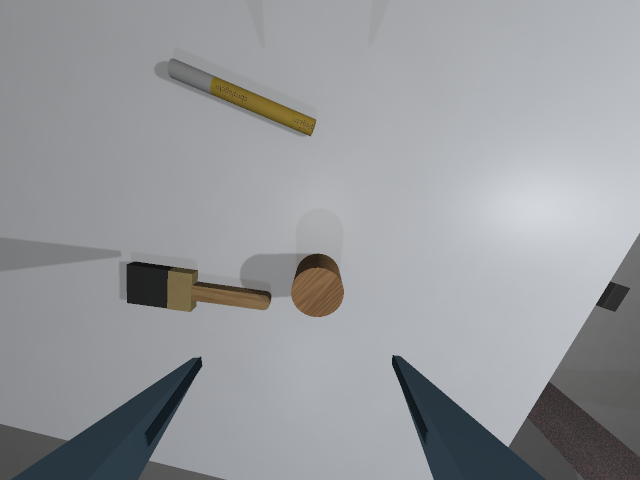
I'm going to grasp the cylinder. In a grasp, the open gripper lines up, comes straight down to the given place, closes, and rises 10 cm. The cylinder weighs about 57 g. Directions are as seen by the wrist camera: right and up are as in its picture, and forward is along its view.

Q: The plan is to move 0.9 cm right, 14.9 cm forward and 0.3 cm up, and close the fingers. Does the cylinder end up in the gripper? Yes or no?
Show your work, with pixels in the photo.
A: Open fingertips: (281, 285) and (357, 284)
Their height above the table: 2.5 cm
Way in: clear.
The fingers overlap it by 2.5 cm from their tips.
Width at the pads: 4.9 cm
Once gripped, the pads press on it head-on.
Weight: about 57 g
Center of mass: (317, 282), 0.2 cm horizontally from the middle of where it's gripped
The pads can hold that.
Answer: Yes

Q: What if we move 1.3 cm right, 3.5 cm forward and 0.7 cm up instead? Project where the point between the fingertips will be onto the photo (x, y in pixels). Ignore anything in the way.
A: (325, 315)

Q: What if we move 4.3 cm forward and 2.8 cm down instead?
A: (303, 371)

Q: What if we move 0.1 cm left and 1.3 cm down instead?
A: (294, 392)

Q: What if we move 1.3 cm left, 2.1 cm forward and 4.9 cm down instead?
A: (274, 437)

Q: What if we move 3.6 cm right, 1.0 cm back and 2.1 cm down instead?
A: (390, 430)

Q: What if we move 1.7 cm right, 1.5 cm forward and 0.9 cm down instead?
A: (336, 362)
